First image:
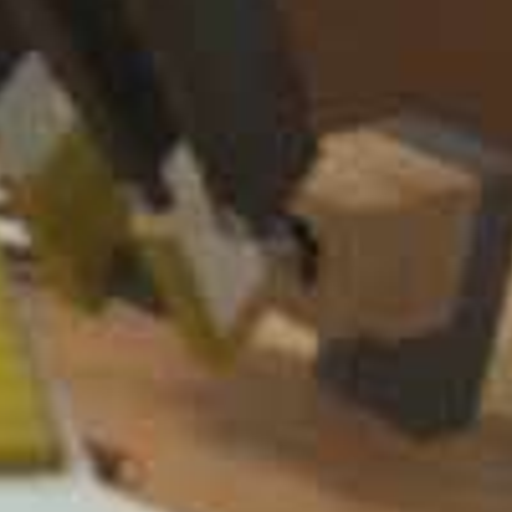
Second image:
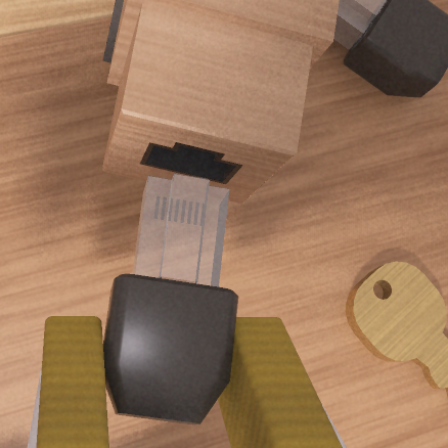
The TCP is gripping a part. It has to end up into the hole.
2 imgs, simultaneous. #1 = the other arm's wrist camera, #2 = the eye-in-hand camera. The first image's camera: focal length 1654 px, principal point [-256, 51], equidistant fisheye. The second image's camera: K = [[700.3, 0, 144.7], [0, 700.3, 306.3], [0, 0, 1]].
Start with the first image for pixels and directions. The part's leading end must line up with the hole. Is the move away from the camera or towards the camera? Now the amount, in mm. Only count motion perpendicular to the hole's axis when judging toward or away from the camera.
0 mm

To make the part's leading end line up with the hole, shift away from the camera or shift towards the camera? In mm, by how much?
0 mm

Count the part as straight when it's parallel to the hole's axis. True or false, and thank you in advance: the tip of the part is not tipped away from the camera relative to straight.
False

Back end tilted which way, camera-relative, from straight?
Toward the camera.
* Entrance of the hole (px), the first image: [290, 251]
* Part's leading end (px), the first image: [274, 254]
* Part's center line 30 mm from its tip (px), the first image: [149, 279]
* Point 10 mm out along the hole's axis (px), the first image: [249, 260]
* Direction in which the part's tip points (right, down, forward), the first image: [0.85, -0.05, 0.52]
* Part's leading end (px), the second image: [185, 189]
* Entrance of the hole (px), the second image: [189, 164]
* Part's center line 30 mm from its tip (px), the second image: [159, 396]
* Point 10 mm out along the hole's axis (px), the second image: [178, 229]
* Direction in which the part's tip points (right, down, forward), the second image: [0.13, -0.97, 0.19]
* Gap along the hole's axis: 4 mm
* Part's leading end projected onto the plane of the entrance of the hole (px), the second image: [190, 163]
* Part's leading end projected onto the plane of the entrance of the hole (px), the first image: [290, 251]
